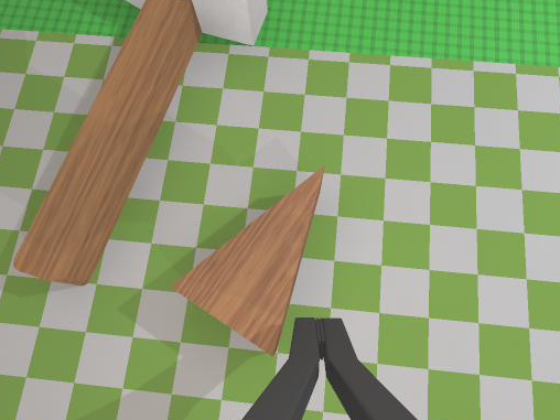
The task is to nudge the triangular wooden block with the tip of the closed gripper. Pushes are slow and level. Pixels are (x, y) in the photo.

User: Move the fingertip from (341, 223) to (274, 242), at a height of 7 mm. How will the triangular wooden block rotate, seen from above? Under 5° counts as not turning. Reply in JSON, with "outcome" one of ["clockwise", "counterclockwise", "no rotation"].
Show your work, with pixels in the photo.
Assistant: In the photo, it goes mostly left.
The center of mass is at (261, 270).
The push's line passes above the center of mass.
Pushing left, above the center of mass, turns it counterclockwise.
Answer: {"outcome": "counterclockwise"}
